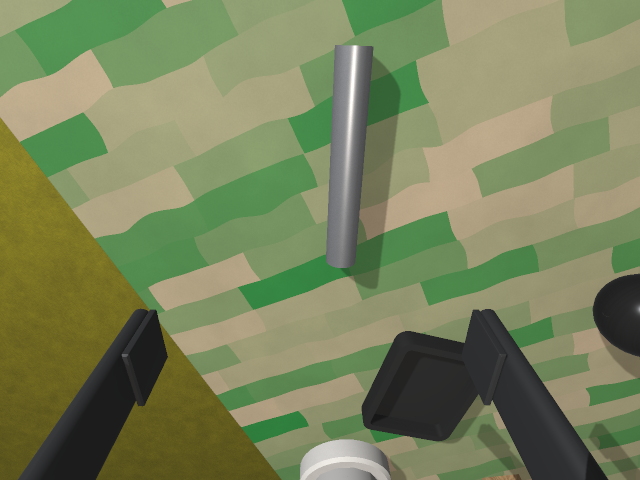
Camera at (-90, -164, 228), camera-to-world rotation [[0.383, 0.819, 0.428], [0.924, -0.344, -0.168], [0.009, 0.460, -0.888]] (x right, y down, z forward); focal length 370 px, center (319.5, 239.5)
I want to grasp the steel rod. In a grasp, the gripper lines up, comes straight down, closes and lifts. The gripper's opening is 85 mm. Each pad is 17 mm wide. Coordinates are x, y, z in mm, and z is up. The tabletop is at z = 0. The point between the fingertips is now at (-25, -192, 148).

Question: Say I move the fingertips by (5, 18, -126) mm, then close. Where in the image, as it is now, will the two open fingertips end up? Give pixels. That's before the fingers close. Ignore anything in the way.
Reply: (274, 180) and (420, 181)

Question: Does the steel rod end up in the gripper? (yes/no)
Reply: no
